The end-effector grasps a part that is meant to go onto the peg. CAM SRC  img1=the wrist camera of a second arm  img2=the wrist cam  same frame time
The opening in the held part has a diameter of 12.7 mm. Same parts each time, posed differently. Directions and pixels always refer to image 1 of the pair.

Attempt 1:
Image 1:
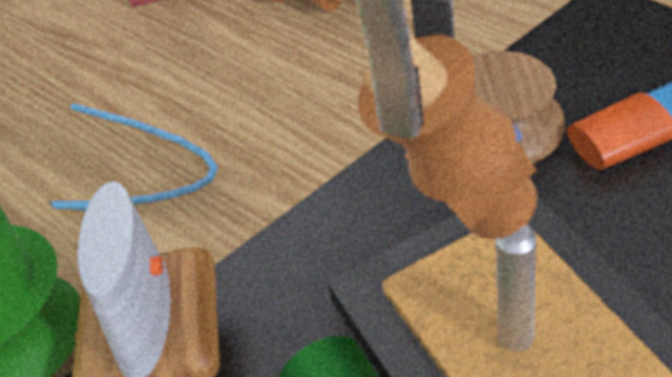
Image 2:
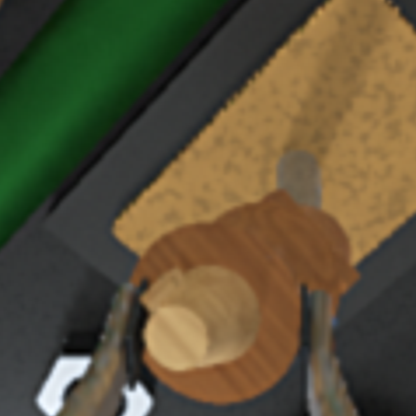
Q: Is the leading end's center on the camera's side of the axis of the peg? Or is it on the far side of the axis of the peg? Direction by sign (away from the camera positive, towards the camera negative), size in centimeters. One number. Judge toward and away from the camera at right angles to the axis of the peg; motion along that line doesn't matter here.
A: 0.11

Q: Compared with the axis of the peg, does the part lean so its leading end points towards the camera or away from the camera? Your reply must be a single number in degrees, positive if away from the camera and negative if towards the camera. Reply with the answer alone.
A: 12.5

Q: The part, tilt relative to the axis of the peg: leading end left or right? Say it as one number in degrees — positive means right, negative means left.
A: 19.0

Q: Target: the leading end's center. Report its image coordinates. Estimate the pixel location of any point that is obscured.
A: [499, 204]

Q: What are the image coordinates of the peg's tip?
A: [515, 233]

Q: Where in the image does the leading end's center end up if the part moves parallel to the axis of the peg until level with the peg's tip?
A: [499, 230]

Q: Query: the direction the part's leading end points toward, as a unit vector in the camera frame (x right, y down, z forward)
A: [0.38, 0.55, 0.74]

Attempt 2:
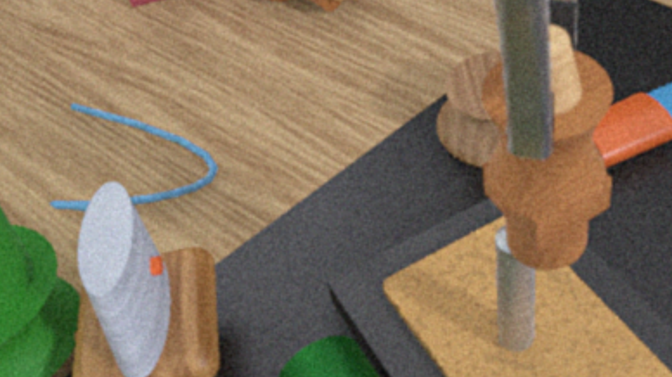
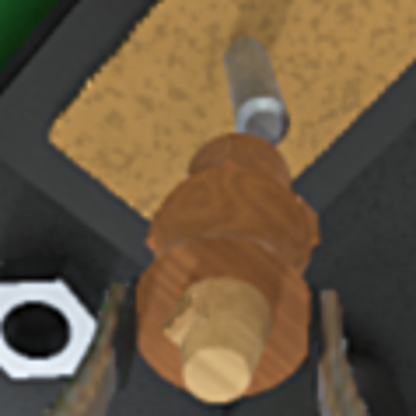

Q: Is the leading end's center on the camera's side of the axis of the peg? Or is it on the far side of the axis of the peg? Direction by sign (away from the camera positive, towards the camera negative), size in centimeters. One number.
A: -0.71

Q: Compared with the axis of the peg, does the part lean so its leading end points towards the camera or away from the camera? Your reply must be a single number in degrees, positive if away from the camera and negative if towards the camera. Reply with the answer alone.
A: 6.1

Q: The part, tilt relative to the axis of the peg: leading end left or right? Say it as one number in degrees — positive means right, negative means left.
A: 1.3

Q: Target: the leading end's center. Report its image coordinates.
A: [546, 236]

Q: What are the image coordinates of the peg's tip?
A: [515, 233]

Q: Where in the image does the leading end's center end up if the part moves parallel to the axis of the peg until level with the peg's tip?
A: [545, 253]

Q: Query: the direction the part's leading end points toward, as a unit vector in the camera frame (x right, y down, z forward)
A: [0.08, 0.68, 0.73]

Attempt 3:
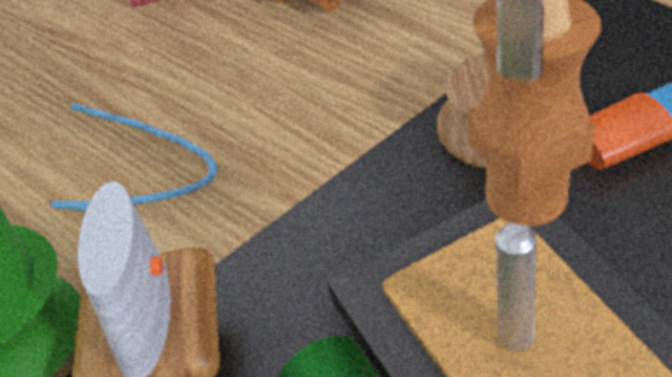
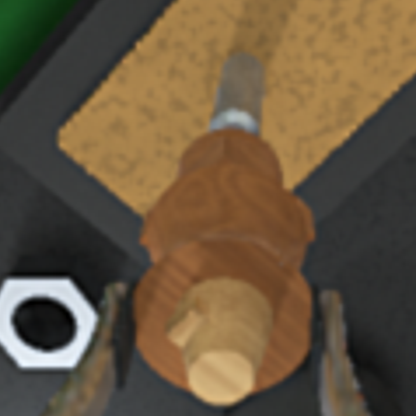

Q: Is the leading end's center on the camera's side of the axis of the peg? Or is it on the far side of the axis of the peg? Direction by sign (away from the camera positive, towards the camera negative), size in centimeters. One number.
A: -0.05

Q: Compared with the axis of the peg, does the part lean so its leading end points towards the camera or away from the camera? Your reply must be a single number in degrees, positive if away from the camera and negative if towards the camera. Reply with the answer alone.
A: -1.7

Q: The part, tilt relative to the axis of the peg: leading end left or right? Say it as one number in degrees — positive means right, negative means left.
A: -1.8

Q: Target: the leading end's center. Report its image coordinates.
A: [526, 197]

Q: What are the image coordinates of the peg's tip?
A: [515, 233]

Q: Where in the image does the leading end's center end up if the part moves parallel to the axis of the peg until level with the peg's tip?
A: [525, 234]

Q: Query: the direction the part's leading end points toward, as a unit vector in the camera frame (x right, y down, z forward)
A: [0.01, 0.77, 0.64]

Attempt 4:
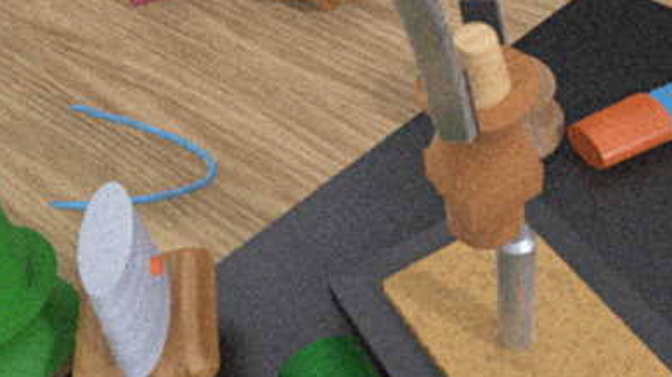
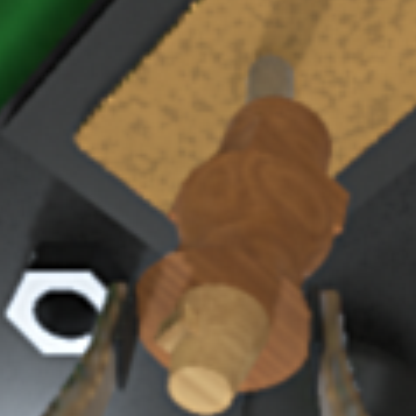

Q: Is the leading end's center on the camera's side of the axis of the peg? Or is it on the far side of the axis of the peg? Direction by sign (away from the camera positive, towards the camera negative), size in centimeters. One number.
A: 0.45

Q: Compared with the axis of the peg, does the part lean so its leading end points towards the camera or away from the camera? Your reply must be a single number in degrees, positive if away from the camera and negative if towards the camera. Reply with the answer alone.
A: 8.4

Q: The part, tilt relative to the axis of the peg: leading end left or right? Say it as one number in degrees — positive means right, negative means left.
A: 0.6

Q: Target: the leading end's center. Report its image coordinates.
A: [485, 217]

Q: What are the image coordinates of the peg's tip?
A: [515, 233]

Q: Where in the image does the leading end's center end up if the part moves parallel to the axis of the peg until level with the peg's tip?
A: [485, 221]

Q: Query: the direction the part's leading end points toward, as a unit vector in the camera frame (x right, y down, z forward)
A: [0.06, 0.65, 0.76]

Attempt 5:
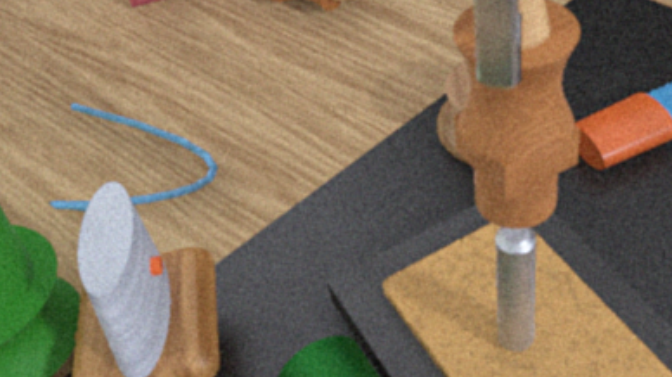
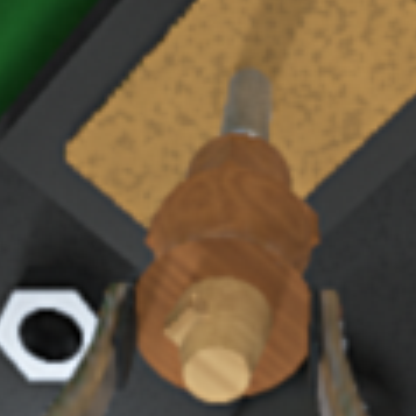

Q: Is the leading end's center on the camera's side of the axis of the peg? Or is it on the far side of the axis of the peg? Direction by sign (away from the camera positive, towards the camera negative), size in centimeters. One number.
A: 0.00

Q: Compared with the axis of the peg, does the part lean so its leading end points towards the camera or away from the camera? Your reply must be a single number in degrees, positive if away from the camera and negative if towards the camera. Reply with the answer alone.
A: 0.0

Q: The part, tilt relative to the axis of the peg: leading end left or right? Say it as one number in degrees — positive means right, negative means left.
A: 0.0

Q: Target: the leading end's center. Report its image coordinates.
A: [515, 199]

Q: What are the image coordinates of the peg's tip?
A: [515, 233]

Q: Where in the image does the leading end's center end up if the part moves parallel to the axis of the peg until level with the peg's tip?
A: [515, 233]

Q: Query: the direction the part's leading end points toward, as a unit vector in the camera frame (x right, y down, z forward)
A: [0.05, 0.75, 0.66]

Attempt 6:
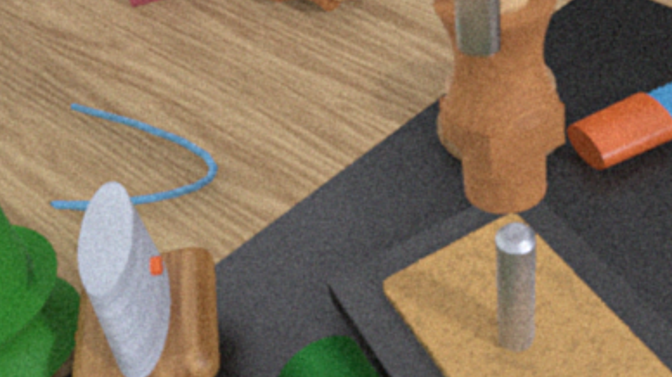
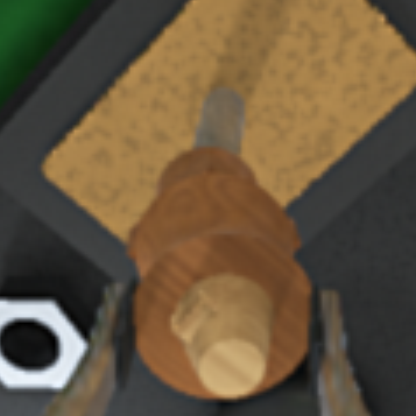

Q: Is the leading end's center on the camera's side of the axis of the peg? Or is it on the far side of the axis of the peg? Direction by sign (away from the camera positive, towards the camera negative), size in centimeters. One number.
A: 0.11

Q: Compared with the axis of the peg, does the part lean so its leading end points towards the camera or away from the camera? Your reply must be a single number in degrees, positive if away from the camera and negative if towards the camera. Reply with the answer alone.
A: -7.4

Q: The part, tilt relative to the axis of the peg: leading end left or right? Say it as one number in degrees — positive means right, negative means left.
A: 2.1

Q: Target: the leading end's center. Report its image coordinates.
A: [505, 188]

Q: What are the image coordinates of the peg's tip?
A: [515, 233]

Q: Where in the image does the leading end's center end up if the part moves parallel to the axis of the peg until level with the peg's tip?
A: [506, 230]

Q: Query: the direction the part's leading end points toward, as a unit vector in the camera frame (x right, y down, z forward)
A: [0.08, 0.83, 0.55]
